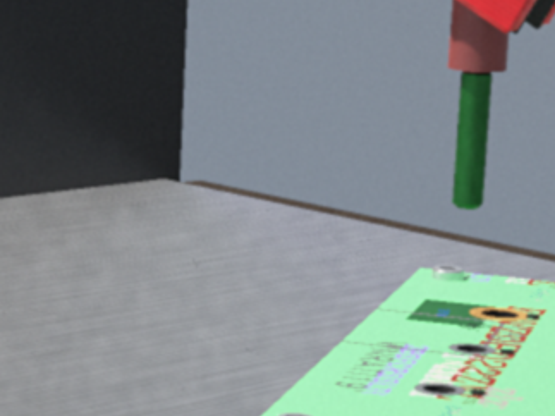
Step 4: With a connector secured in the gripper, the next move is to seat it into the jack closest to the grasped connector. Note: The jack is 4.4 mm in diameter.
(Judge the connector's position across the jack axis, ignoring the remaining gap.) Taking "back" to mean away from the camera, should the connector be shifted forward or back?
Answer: forward
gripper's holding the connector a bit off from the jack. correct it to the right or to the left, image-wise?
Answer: to the left
